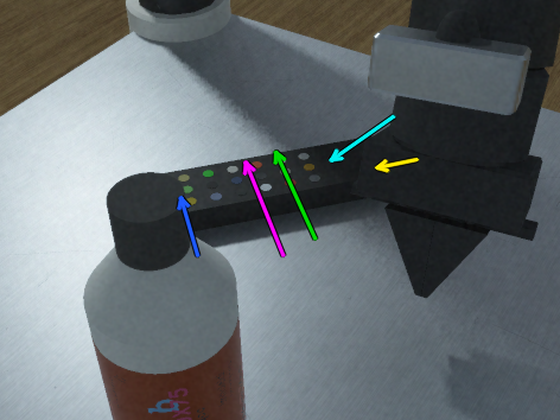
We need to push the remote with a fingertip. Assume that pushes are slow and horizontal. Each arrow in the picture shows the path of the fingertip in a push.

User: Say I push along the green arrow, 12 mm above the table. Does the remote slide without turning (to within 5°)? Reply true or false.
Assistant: false
